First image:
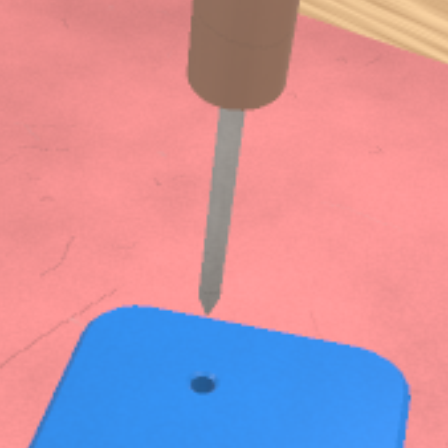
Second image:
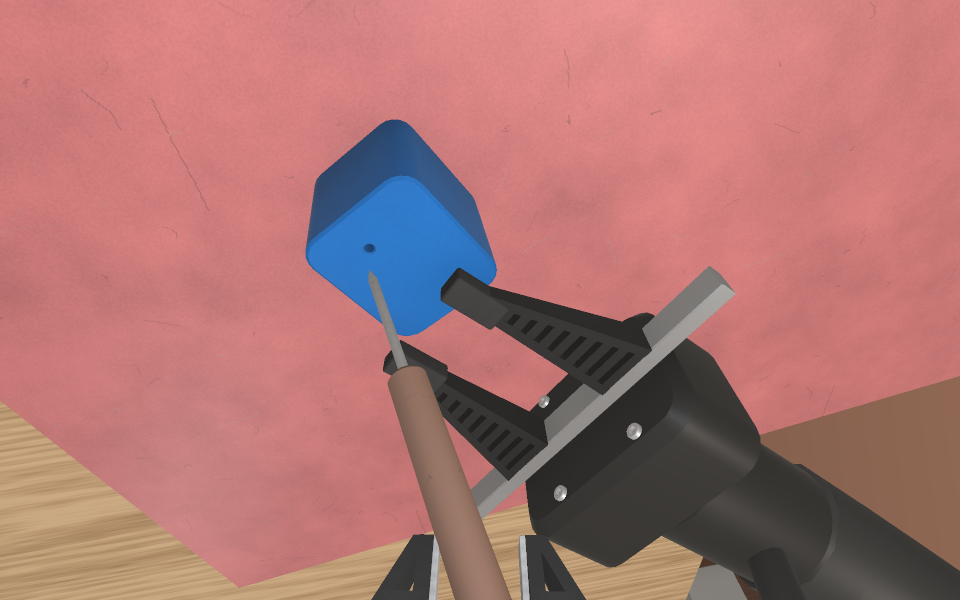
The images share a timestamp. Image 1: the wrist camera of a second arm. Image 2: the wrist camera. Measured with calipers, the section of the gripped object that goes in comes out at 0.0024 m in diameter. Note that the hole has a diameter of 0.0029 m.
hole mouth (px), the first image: [202, 382]
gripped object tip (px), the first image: [207, 314]
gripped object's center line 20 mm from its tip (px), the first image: [221, 201]
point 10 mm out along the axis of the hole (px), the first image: [206, 319]
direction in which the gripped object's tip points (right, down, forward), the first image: [-0.01, 0.64, 0.77]
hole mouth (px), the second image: [369, 249]
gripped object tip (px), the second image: [369, 270]
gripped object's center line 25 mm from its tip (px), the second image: [393, 338]
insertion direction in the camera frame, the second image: [-0.16, -0.61, 0.77]
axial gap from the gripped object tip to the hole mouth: 11 mm
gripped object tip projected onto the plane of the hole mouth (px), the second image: [369, 249]
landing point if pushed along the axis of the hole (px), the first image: [202, 382]

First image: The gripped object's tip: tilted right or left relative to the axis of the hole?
left

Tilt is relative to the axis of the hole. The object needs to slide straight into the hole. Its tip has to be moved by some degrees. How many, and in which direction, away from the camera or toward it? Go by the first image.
13.5 degrees, toward the camera.

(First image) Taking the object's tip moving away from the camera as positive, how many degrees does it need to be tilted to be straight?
-13.5°
